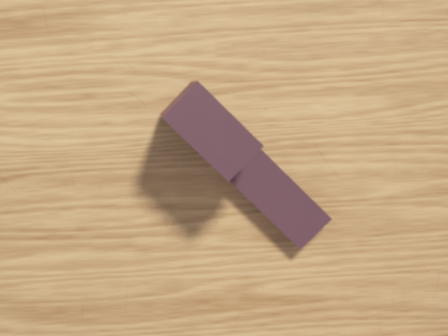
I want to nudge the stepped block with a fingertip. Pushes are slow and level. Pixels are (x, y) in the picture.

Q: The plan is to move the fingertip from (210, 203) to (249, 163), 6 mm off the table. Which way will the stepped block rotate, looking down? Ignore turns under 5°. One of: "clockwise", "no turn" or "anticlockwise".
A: anticlockwise
